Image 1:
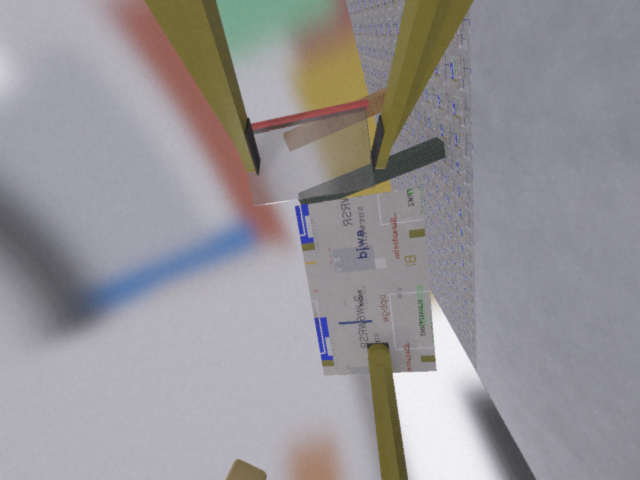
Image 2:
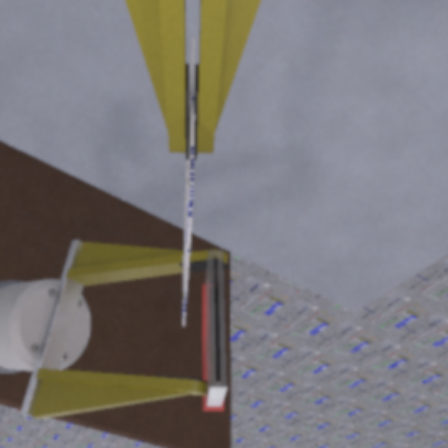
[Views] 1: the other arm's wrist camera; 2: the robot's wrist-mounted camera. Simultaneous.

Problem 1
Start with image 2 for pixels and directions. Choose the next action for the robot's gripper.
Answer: Shift the gripped plastic card 14.7 mm right and 19.8 mm towards the camera. Then guide it straight in.

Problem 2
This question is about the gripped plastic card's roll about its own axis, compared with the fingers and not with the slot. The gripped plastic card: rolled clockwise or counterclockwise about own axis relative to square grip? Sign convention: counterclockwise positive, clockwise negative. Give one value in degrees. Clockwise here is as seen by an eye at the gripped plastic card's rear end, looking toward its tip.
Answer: 0
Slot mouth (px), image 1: (313, 197)
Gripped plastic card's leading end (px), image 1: (355, 196)
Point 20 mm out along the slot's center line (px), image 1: (319, 237)
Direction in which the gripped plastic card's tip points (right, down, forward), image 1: [-0.16, -0.97, -0.18]
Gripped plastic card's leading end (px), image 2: (184, 266)
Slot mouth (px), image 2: (217, 313)
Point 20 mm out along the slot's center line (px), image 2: (220, 292)
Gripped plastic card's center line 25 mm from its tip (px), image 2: (186, 234)
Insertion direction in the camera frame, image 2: [-0.02, 0.48, 0.87]
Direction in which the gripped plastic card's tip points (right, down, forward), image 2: [-0.05, 0.48, 0.87]
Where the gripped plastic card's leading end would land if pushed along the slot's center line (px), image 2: (184, 269)
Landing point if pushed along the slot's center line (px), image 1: (354, 190)

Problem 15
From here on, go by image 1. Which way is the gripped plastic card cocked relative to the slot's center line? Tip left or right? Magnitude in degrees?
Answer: 0 degrees
